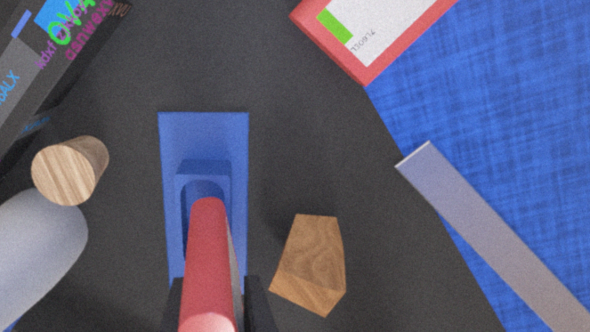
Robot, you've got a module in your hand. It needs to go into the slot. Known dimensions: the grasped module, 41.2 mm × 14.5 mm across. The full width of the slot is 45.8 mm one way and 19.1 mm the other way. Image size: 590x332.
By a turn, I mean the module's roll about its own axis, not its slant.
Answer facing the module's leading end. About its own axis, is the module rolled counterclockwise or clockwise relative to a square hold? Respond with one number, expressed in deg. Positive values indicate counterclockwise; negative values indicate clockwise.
-11
